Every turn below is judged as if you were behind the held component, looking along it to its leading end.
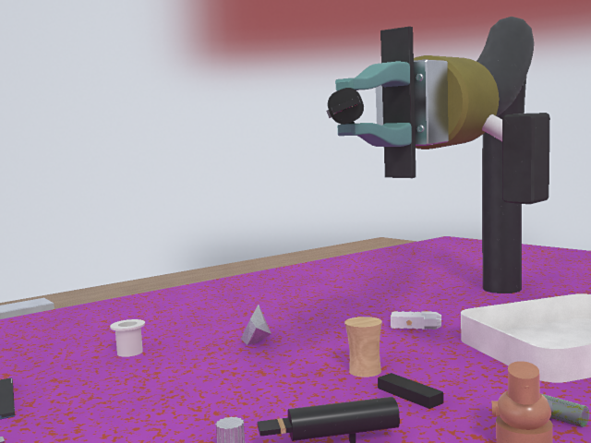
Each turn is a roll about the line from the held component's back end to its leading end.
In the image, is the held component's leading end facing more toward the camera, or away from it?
Toward
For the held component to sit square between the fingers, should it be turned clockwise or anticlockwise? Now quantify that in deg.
Anticlockwise, 19°
